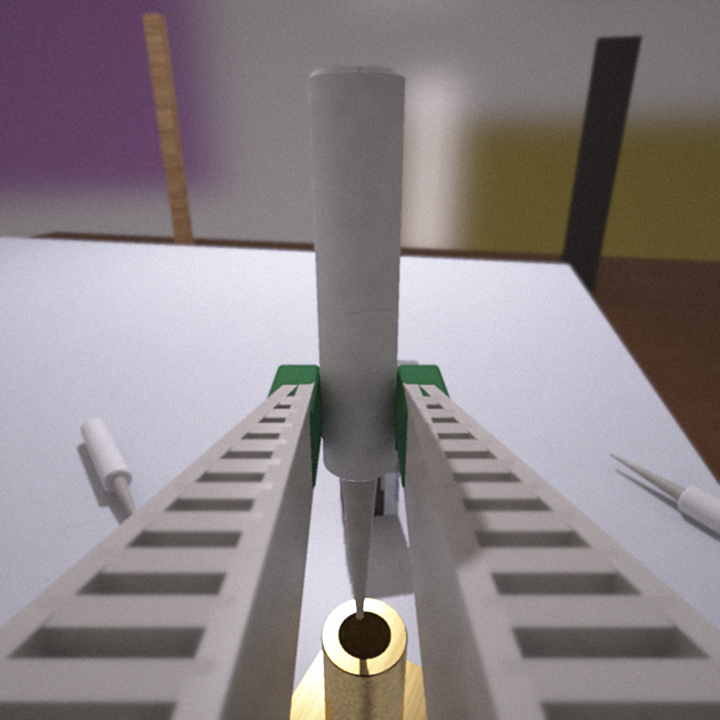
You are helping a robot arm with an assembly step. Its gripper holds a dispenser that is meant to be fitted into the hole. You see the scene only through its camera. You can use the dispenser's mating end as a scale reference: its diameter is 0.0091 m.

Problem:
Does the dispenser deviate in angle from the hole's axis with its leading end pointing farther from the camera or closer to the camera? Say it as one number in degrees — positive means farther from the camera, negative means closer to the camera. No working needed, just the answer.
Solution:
0
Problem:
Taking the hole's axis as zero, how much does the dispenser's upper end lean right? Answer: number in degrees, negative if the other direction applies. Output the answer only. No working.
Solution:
0
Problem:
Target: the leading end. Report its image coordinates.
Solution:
(359, 616)
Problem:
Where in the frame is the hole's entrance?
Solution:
(364, 633)
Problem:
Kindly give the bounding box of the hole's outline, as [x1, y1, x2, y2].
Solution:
[337, 610, 391, 659]
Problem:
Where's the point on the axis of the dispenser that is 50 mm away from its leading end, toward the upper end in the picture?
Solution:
(358, 460)
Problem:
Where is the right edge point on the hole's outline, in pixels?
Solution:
(391, 634)
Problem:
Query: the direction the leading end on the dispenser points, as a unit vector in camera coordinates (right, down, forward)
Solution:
[0.01, 0.92, 0.39]
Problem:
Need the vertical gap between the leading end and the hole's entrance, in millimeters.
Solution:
6.2 mm
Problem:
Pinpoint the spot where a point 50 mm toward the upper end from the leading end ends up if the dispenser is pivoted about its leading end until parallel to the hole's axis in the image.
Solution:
(360, 460)
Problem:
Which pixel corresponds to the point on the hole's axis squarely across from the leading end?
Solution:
(364, 617)
